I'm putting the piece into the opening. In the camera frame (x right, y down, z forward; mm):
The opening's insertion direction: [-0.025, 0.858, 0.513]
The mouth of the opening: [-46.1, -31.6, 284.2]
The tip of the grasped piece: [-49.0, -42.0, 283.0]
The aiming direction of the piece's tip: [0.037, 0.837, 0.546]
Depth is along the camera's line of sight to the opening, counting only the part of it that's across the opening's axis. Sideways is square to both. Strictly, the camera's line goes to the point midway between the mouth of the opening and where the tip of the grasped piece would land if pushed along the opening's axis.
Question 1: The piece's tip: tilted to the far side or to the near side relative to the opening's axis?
far side
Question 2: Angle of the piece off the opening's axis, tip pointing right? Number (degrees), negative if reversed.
4
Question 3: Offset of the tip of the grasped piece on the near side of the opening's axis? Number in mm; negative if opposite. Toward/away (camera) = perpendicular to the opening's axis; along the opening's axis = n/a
-5
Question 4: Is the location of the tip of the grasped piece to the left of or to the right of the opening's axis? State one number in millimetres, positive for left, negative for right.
2
